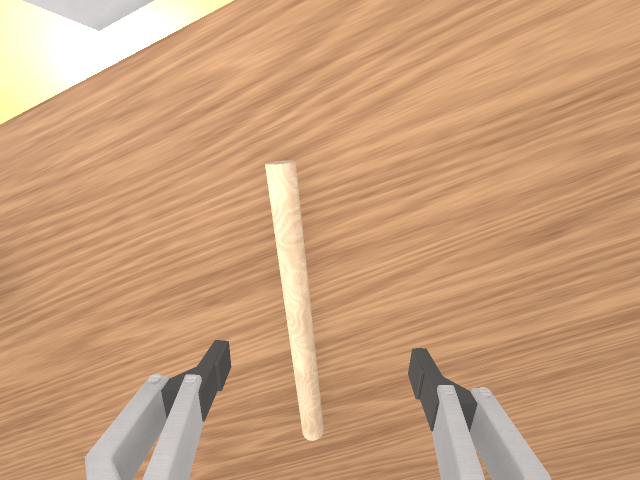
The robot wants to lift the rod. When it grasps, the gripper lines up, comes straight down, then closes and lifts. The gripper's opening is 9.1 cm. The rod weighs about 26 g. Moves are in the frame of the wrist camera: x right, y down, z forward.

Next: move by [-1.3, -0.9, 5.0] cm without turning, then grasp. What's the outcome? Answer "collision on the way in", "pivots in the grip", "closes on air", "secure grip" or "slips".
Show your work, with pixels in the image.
Open fingertips: [232, 313] and [368, 318]
Their height above the table: 0.3 cm
Way in: clear.
The fingers overlap it by 1.3 cm from their tips.
Width at the pads: 1.7 cm
Once gripped, the pads press on it head-on.
Weight: about 26 g
Center of mass: [299, 320], 0.0 cm horizontally from the middle of where it's gripped
The pads can hold that.
Answer: secure grip

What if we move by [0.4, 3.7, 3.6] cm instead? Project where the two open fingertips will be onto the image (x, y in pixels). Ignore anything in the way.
[253, 391] and [399, 397]

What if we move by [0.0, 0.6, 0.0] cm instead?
[230, 365] and [409, 373]
